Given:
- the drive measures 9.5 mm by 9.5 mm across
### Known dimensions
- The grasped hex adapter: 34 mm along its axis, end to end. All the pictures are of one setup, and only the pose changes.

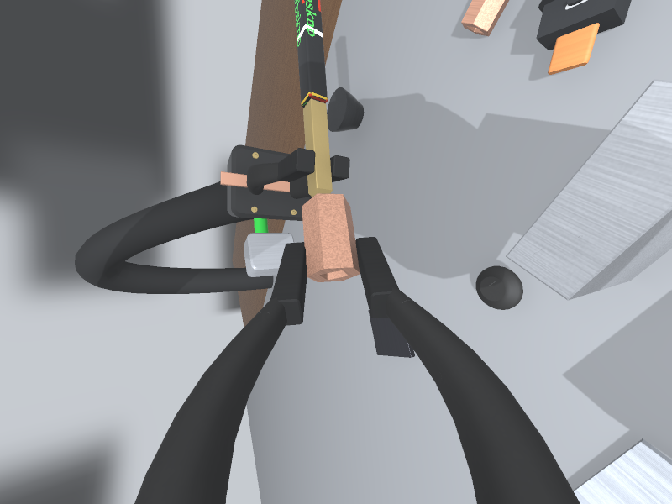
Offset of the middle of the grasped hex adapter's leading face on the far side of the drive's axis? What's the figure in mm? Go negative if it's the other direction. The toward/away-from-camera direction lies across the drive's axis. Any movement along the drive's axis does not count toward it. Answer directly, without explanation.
-12.4

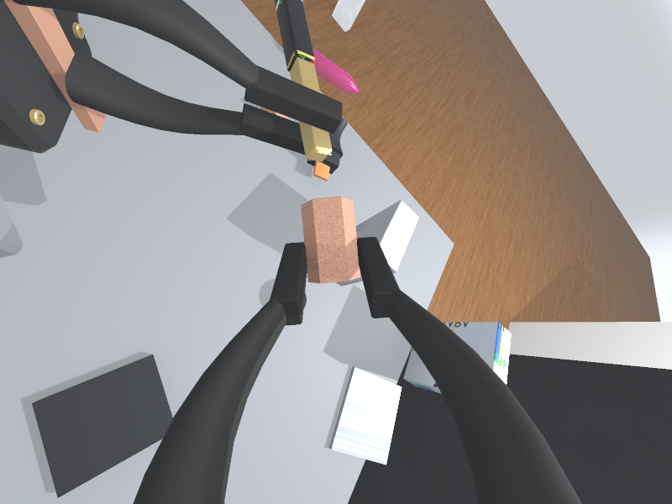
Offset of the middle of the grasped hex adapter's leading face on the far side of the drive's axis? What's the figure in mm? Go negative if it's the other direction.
-2.3
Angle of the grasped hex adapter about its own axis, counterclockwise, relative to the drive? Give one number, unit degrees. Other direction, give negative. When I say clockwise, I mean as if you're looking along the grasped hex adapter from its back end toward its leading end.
+3

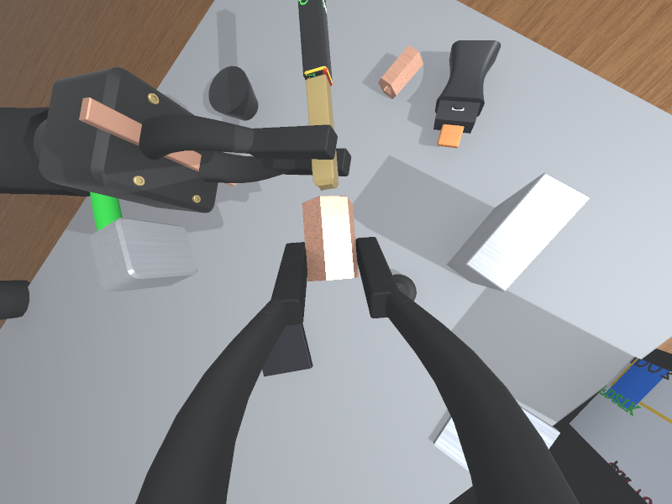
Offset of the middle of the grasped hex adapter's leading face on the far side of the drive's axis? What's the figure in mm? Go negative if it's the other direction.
+0.1
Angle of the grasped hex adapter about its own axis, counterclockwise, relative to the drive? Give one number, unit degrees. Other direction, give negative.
0

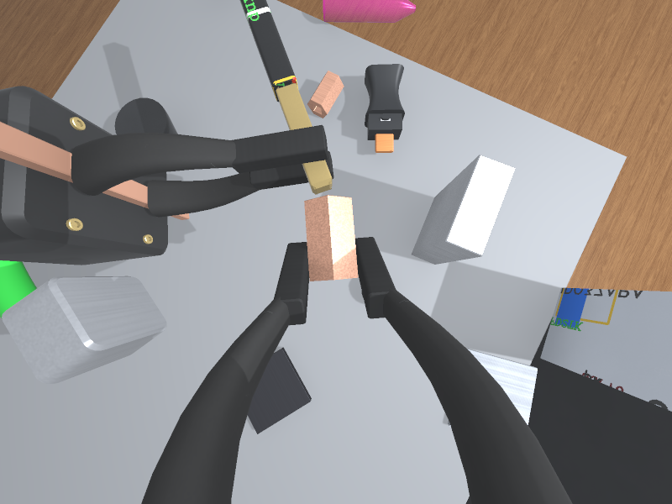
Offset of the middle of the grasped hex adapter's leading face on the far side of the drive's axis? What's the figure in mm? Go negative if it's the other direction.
+2.2
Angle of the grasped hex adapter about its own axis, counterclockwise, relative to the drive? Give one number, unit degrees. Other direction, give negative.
0

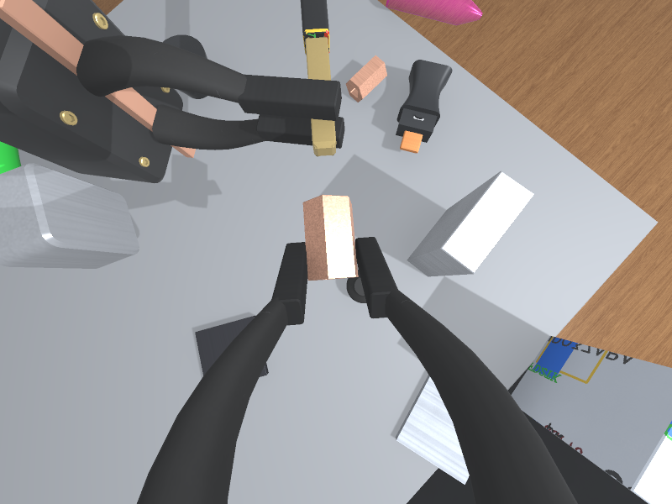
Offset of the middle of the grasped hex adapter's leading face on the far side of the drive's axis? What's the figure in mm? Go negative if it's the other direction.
+9.9
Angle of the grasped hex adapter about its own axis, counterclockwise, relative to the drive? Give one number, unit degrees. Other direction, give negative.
+11

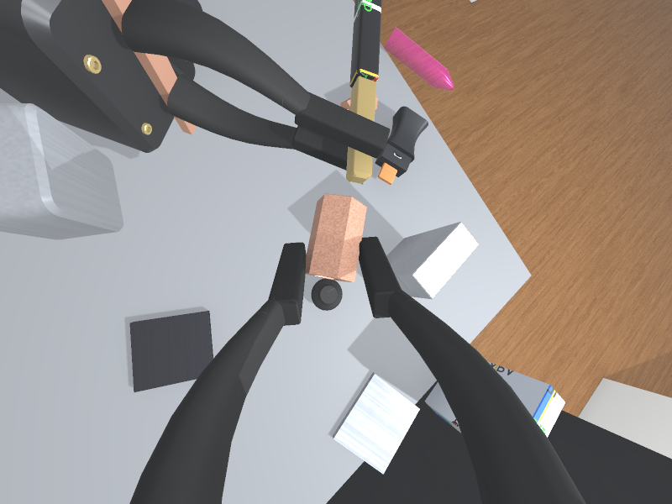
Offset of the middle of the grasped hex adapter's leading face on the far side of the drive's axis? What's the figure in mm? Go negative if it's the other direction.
-3.2
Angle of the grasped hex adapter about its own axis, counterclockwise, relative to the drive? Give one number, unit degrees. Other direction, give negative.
-2

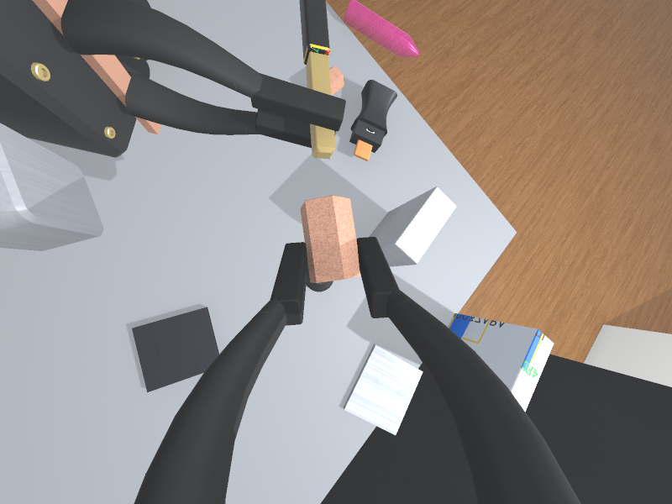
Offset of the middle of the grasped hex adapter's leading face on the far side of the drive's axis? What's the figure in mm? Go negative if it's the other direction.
-8.0
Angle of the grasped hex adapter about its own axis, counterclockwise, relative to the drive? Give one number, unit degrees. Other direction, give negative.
0

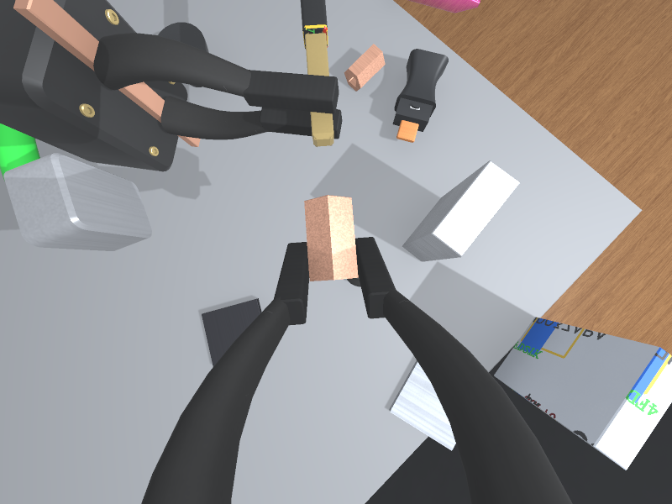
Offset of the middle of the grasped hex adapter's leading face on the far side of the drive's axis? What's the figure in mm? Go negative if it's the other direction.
0.0
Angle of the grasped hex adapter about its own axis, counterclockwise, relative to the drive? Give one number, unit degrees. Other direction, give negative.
0
